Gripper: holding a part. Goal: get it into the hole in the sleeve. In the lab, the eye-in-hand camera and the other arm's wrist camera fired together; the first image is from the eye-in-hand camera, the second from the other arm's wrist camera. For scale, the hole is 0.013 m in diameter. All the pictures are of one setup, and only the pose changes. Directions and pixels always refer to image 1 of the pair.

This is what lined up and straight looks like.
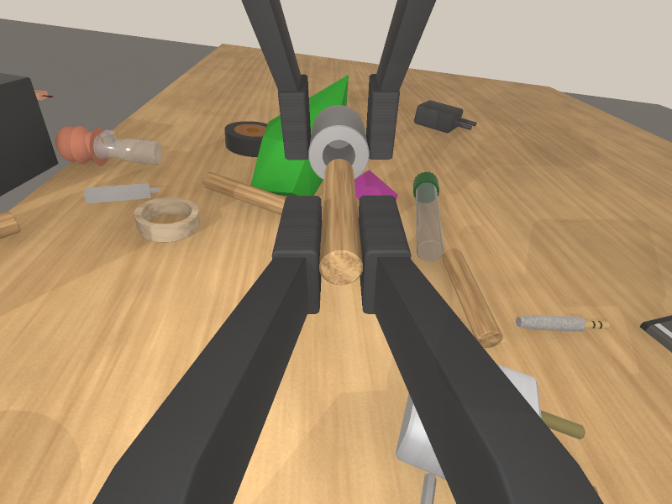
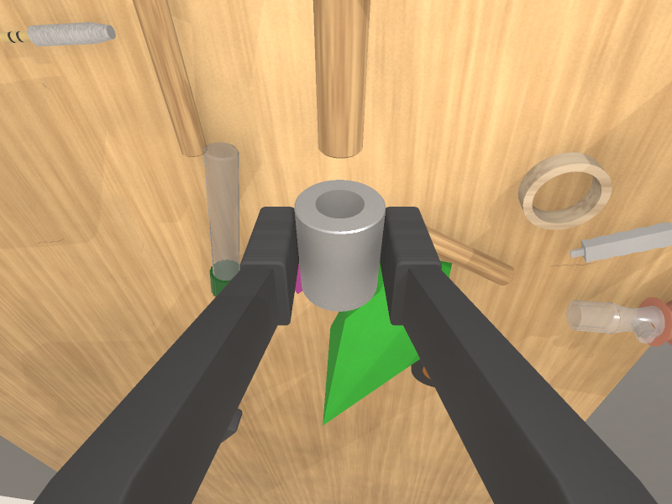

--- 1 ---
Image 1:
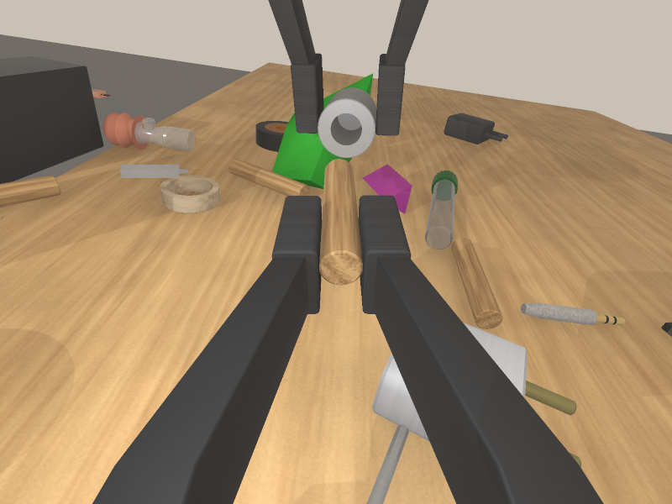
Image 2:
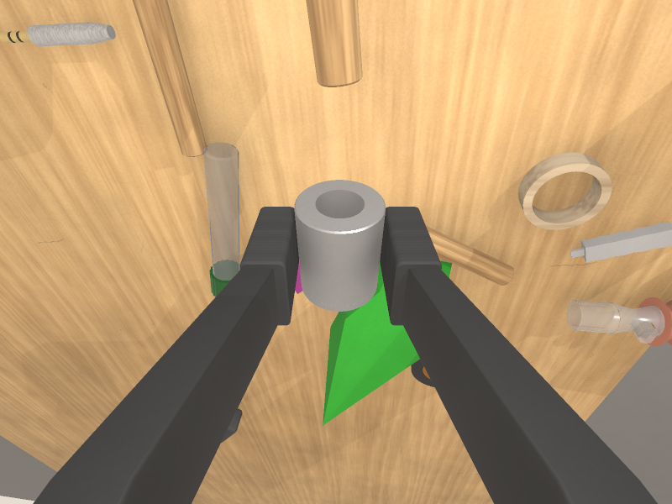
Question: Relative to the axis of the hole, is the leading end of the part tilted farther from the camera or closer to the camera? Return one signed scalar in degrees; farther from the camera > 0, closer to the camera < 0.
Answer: -2
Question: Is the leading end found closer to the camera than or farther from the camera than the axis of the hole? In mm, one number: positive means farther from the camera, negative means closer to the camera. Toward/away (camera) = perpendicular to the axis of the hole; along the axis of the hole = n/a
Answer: 7.9

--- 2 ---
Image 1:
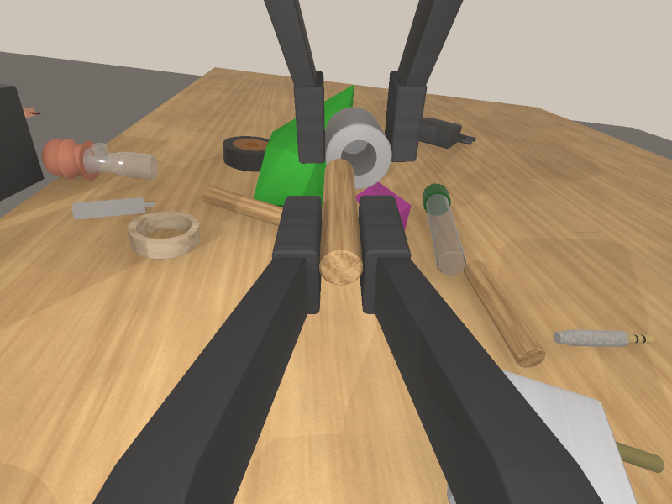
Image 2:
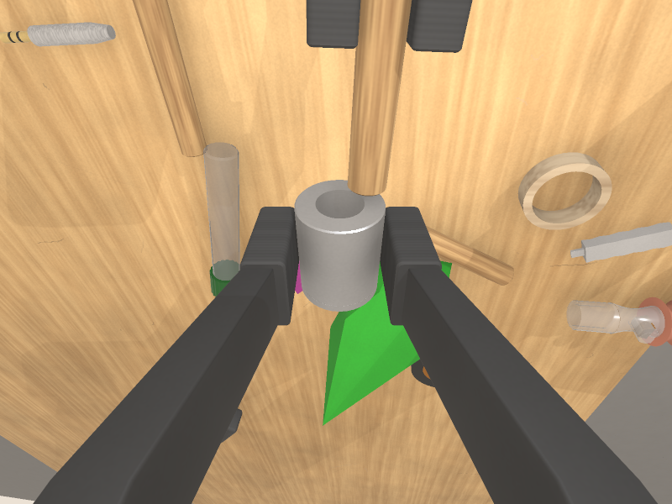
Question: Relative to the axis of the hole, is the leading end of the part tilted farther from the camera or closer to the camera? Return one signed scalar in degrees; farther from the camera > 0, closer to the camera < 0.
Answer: -3
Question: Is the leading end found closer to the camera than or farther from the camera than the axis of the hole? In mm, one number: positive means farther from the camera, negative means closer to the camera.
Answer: 2.7

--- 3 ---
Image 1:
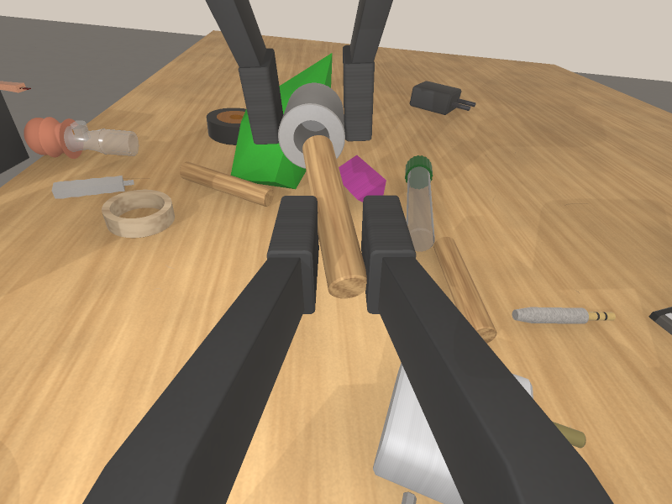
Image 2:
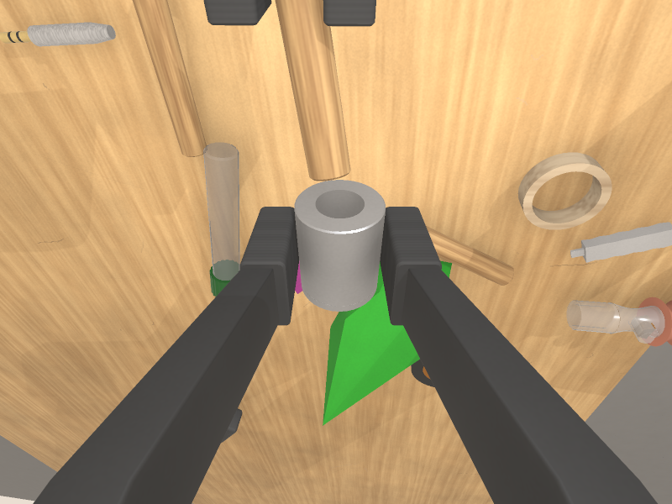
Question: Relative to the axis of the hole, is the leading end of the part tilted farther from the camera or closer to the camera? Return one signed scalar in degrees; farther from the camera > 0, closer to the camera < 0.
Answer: -14
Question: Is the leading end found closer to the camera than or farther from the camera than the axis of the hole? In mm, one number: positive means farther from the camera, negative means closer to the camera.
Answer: -0.4
